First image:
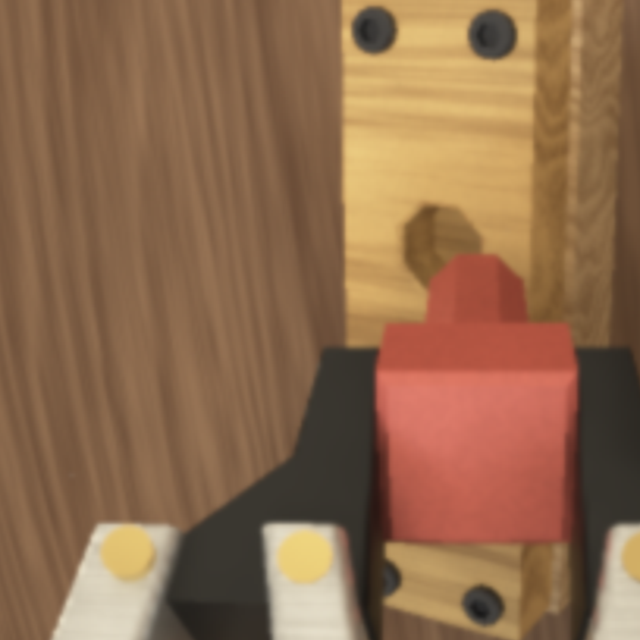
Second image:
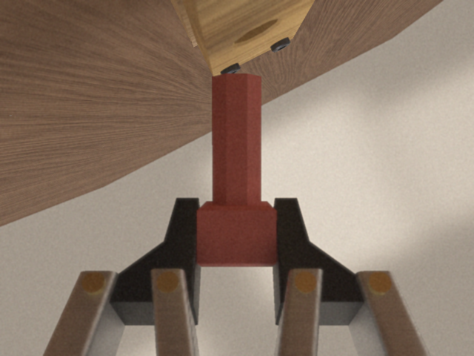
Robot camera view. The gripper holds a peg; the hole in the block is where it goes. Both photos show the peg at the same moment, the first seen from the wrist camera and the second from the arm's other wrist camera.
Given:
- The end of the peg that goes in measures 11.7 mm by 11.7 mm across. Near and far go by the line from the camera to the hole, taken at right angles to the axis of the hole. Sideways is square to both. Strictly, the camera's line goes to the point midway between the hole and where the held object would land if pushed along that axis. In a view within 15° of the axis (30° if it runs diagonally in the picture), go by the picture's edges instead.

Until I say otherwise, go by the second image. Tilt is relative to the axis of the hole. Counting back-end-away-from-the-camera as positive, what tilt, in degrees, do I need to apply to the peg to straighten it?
7 degrees

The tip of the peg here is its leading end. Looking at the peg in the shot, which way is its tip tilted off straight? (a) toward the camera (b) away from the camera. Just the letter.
b

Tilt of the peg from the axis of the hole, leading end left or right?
right

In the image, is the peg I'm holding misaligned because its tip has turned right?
Yes

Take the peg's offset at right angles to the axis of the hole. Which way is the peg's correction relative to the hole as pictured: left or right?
Right

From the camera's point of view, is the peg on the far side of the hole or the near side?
The near side

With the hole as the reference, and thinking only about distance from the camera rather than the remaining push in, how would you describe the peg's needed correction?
Further from the camera
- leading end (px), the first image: (476, 299)
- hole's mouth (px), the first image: (439, 251)
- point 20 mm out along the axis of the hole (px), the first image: (359, 288)
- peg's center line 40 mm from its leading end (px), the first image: (476, 445)
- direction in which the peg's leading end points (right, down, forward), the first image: [0.00, -0.35, 0.94]
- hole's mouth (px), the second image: (257, 33)
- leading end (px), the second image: (236, 78)
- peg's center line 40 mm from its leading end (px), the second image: (236, 243)
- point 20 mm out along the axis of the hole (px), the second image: (292, 106)
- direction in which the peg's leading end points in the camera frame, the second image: [0.00, -1.00, -0.03]
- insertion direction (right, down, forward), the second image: [-0.45, -0.89, -0.08]
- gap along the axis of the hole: 0.0079 m
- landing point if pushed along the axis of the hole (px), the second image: (221, 48)
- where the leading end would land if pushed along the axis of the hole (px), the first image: (503, 283)

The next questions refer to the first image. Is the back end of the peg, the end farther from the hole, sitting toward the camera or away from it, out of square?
Toward the camera

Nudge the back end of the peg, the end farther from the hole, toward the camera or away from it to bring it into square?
Away from it
